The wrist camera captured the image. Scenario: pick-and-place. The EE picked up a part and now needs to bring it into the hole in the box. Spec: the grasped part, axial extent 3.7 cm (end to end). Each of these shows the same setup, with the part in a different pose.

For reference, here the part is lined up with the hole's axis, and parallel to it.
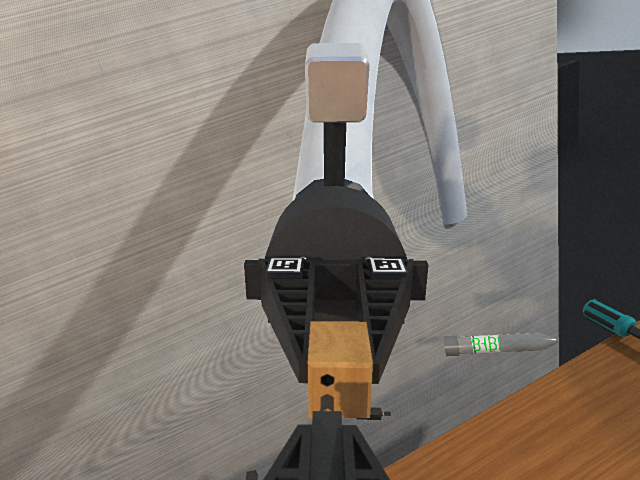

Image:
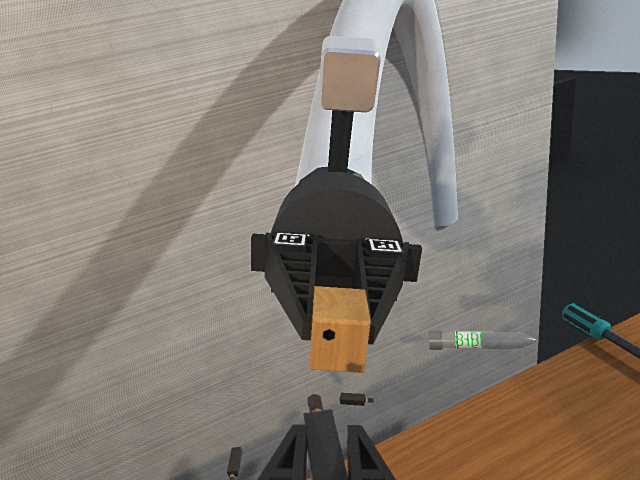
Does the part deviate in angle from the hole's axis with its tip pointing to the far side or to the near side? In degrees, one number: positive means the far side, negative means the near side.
-1

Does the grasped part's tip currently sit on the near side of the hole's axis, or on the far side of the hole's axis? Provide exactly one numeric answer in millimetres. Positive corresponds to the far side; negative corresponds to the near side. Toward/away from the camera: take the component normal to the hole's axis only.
4.6

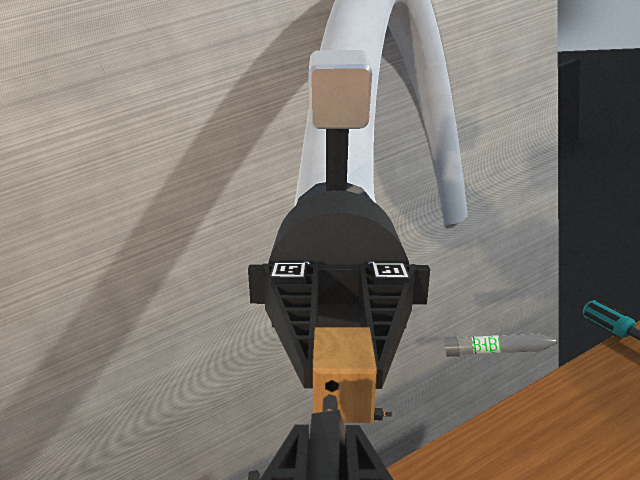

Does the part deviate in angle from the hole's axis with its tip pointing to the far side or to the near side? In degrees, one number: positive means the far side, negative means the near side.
0

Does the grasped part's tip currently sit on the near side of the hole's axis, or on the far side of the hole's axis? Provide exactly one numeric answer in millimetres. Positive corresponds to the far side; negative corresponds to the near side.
-3.6

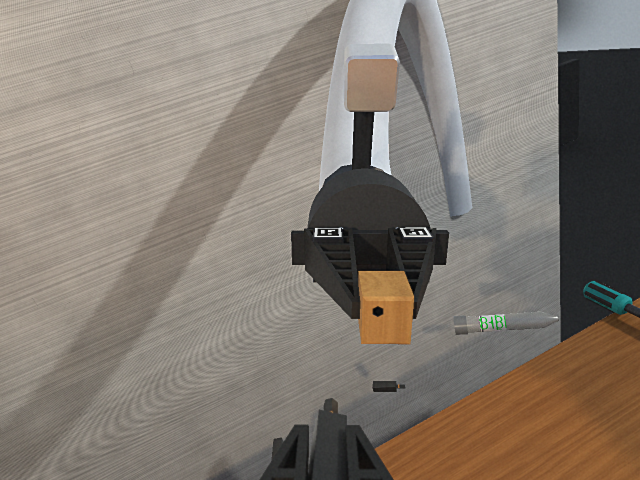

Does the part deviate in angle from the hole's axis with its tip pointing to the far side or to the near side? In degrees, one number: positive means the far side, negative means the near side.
5

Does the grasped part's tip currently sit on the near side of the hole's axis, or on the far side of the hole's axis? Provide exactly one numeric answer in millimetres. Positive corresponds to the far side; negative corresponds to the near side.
1.4

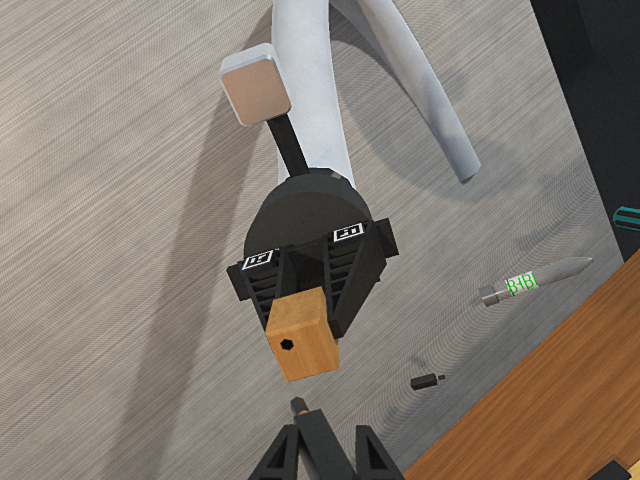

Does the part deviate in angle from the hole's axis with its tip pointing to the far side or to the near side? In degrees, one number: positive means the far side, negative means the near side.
4

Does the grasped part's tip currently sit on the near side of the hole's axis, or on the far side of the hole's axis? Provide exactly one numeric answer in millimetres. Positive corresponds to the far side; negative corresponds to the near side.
1.7

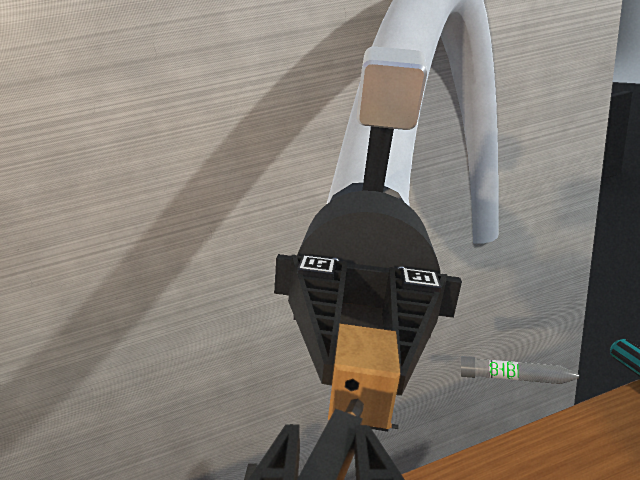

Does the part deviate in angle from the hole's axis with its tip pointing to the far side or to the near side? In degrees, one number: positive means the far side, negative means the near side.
2

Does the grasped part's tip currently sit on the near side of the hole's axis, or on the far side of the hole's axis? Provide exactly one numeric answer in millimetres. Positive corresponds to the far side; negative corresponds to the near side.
0.3

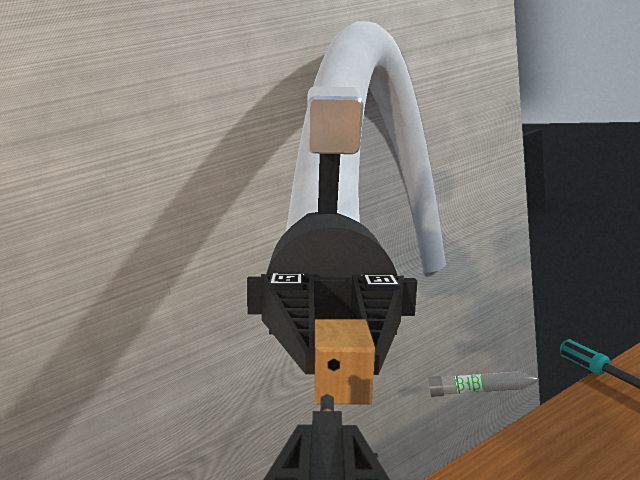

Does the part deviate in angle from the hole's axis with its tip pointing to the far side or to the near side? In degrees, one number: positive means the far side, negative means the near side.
-8

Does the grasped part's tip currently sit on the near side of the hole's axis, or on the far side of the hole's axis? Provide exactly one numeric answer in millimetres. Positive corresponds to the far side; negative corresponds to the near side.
-0.9

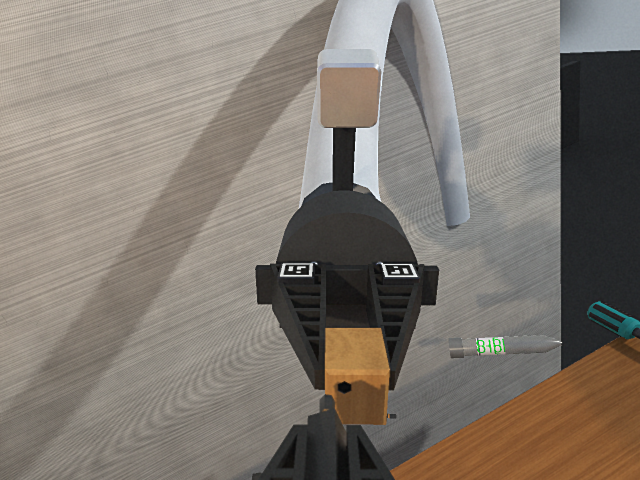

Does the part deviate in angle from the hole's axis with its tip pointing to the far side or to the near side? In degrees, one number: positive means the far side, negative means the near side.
0

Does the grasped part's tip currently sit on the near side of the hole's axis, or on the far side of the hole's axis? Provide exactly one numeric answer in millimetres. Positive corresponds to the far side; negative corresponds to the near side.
-2.8
